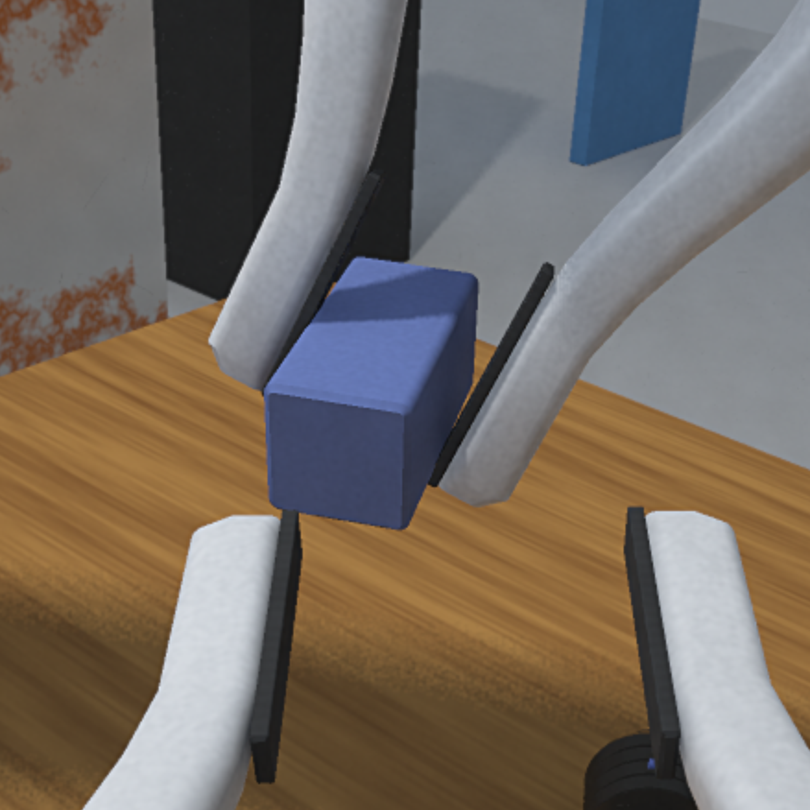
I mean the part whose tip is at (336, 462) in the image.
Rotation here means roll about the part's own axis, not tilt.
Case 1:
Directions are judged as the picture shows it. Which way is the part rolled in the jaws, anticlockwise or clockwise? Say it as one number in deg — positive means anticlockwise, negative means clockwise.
23

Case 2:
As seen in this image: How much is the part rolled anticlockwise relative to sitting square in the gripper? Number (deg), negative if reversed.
23
